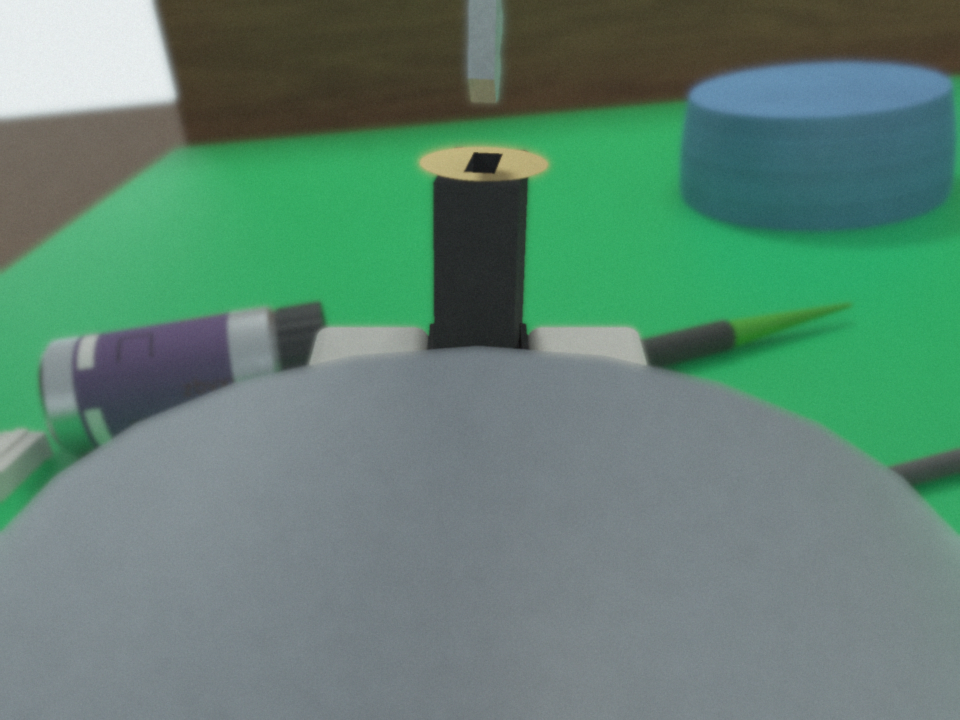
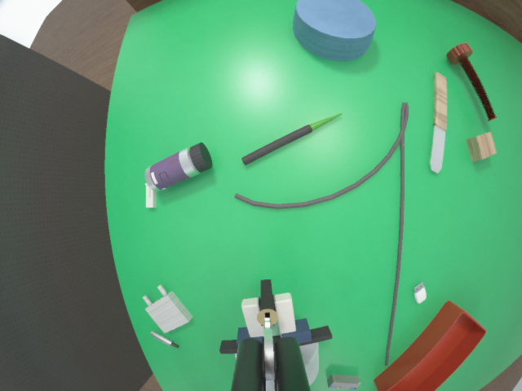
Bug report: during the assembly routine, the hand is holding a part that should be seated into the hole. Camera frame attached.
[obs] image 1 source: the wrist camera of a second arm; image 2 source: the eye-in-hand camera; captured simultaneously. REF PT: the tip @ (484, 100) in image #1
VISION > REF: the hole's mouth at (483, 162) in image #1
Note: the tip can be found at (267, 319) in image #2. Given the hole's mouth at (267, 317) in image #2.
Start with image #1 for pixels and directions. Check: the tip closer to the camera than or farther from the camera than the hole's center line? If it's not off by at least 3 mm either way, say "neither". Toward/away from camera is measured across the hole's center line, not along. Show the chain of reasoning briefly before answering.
Image #1: tip at (484, 100), hole at (483, 162)
Image #2: tip at (267, 319), hole at (267, 317)
Let g be the gap along the axis, d the offset away from image #1's camera, and s the offset to the right in image #1
s ≈ 0.0 mm
In image #1 it looks 6.5 mm out along the axis: 0.97 g + 0.26 d = 6.5
In image #2 it looks 1.3 mm out along the axis: 0.54 g - 0.84 d - 0.09 s = 1.3
Solving: g = 6.1 mm, d = 2.4 mm
=> neither
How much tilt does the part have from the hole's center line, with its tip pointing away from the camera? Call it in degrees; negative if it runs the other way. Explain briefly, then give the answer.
If it were straight, the part would be seen about 79° from end-on
It's seen about 78° from end-on
Its tail end leans 79 - 78 = 1° closer to the camera, so its tip points farther from the camera
=> 1
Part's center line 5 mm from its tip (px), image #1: (485, 52)
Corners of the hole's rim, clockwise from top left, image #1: (473, 152), (503, 153), (494, 174), (463, 172)
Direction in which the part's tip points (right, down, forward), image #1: [-0.02, 0.89, 0.46]
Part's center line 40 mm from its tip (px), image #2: (269, 364)
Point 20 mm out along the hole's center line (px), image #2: (268, 335)
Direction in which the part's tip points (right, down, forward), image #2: [0.00, 0.01, 1.00]
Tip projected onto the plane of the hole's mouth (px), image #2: (266, 314)
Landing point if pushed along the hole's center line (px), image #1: (483, 157)
